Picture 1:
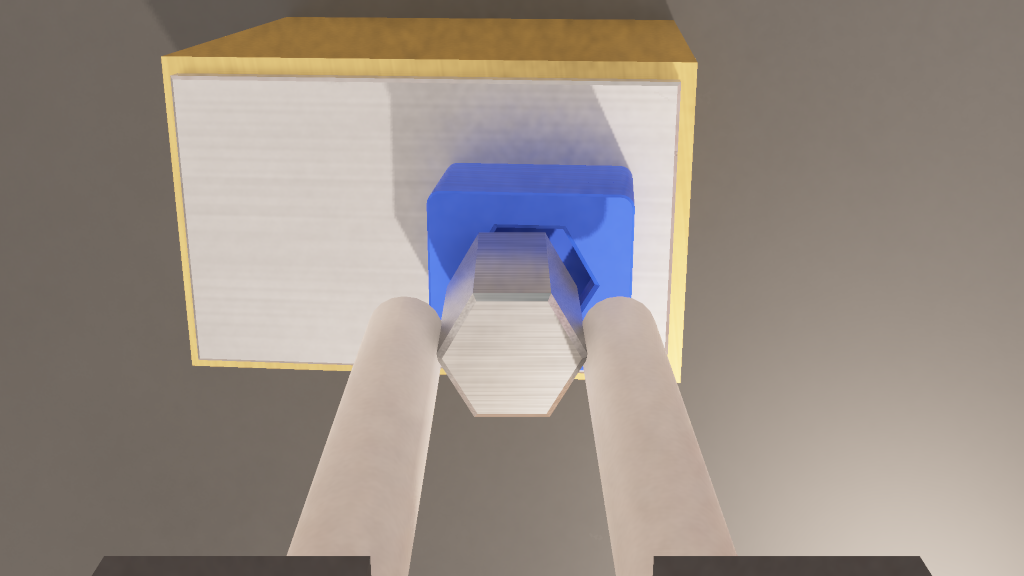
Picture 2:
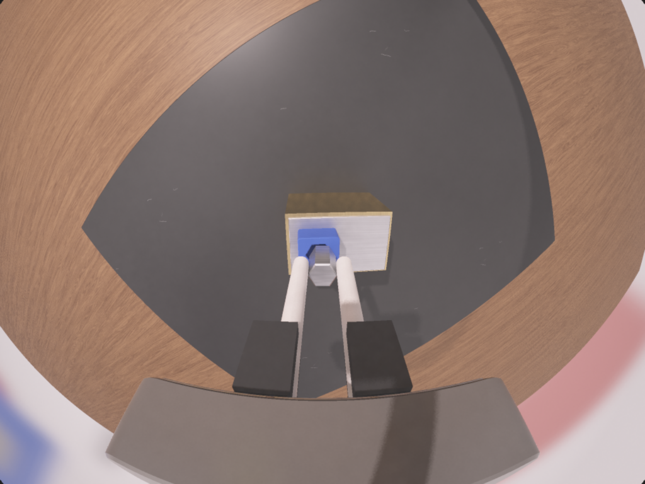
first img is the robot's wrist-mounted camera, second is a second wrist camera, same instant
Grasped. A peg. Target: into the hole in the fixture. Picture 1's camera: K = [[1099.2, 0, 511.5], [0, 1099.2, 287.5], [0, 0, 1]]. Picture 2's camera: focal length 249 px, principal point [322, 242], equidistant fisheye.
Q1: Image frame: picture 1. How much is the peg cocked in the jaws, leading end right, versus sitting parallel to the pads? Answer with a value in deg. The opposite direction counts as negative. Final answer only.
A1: 0
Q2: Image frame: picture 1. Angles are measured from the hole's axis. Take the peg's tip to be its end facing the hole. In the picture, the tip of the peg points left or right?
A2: left
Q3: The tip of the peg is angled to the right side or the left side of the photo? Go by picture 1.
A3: It is angled to the left side.
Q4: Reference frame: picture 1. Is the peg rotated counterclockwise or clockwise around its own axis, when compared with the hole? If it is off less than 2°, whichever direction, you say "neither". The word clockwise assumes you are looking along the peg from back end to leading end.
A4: neither
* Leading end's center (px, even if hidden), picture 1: [512, 284]
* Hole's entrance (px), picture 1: [529, 283]
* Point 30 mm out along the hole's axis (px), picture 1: [513, 350]
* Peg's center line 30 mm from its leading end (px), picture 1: [512, 352]
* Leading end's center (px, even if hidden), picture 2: [322, 255]
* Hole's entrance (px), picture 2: [318, 255]
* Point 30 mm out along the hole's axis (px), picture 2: [322, 273]
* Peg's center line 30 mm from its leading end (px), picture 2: [322, 274]
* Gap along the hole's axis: 1.0 mm
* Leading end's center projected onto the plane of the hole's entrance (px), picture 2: [322, 255]
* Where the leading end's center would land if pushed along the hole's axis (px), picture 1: [512, 282]
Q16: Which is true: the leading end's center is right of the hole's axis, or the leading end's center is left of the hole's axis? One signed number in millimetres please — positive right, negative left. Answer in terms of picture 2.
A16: +2.8
